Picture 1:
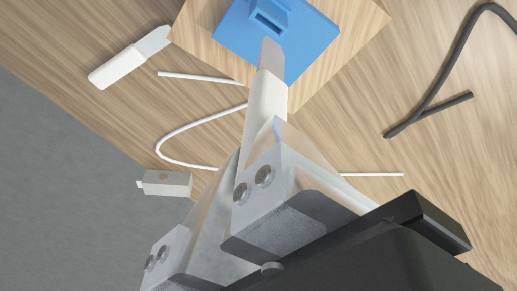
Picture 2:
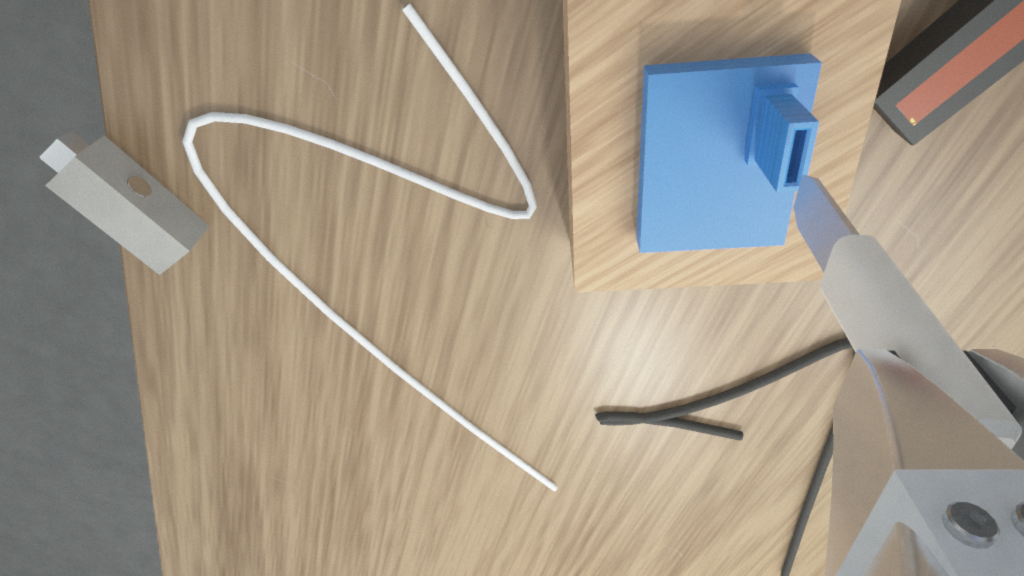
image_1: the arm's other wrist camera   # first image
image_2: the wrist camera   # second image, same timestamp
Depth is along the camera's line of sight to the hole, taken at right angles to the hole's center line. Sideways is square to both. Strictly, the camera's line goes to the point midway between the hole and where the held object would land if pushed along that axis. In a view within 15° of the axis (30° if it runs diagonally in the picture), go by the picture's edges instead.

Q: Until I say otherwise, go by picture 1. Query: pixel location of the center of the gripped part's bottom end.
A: [273, 41]
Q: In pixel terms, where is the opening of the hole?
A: [268, 24]
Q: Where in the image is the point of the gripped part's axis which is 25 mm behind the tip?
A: [271, 65]
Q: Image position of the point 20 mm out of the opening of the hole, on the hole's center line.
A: [267, 40]
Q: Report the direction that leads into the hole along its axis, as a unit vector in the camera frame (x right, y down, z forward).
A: [0.03, -0.70, 0.71]
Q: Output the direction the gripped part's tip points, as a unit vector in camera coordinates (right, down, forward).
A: [0.08, -0.73, 0.68]
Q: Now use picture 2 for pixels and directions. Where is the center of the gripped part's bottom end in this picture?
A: [799, 191]
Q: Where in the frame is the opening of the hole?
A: [797, 158]
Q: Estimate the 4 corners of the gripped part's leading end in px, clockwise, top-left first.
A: [802, 175], [805, 175], [796, 206], [793, 206]
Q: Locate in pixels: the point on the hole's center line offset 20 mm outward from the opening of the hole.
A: [821, 188]
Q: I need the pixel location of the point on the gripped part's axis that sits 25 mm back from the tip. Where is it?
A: [827, 233]
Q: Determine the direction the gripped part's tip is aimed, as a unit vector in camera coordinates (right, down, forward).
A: [0.08, -0.58, 0.81]
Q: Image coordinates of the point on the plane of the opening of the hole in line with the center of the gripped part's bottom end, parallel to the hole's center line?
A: [787, 174]
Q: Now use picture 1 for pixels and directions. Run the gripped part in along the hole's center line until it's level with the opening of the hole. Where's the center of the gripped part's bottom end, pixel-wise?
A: [273, 32]
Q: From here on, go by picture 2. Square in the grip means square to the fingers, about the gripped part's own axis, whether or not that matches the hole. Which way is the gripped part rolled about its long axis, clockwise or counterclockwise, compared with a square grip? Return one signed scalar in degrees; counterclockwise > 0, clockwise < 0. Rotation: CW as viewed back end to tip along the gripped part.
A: 0
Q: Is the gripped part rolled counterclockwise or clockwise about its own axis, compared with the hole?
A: Clockwise
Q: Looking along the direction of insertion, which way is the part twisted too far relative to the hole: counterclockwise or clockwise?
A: clockwise
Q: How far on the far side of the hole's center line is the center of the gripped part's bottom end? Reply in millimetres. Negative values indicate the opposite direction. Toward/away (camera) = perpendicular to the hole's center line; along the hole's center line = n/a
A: +2.8
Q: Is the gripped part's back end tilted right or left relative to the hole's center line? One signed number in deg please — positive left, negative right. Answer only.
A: +2
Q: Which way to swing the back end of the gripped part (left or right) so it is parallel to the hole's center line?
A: Right
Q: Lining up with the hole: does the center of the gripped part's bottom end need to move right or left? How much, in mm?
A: 5.1 mm right
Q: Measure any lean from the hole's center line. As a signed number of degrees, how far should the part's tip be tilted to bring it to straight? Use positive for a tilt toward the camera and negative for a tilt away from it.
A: +3°
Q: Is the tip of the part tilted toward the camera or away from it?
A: away
